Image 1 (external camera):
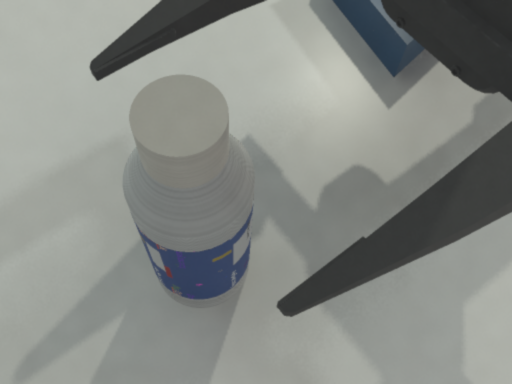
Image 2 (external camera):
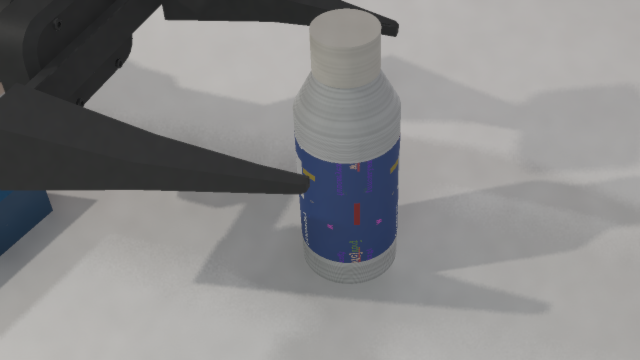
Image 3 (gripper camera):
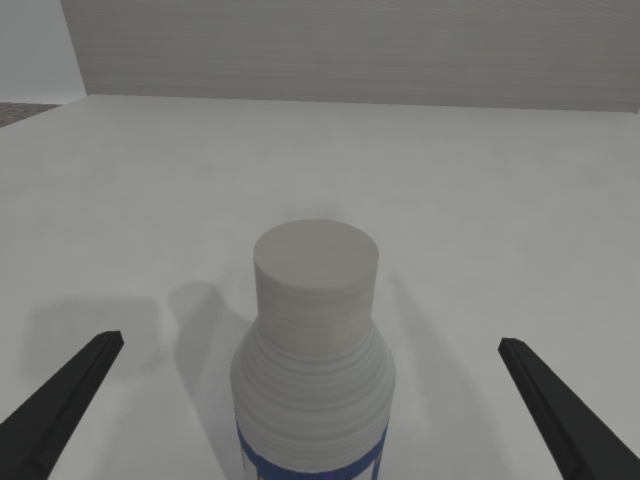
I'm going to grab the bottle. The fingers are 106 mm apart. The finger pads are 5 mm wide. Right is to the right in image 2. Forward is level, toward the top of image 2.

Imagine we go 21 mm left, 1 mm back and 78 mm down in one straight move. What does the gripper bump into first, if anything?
The triangular block
